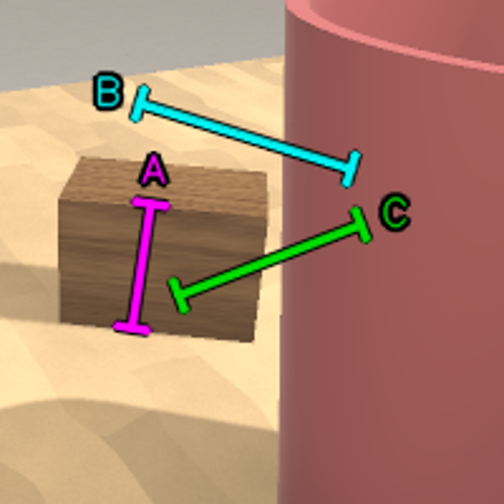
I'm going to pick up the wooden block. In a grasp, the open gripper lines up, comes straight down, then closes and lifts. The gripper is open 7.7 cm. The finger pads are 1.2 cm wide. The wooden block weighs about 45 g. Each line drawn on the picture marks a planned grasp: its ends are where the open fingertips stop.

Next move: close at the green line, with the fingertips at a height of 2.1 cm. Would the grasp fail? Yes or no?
Yes
